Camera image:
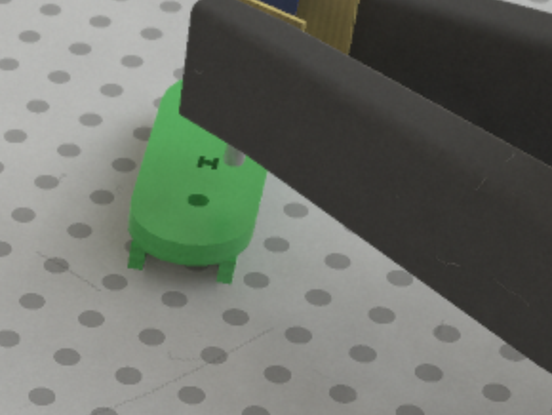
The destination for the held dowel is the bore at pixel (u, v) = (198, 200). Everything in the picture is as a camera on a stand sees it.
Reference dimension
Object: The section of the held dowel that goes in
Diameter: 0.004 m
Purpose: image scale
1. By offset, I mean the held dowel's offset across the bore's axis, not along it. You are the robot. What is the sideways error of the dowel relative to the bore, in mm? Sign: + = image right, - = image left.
+5.4 mm
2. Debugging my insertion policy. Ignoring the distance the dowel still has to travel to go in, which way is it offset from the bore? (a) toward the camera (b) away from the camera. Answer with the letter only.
b
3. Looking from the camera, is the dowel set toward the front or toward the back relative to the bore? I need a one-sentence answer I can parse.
It is set toward the back.
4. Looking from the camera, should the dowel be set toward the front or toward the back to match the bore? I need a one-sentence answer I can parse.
It should be set toward the front.
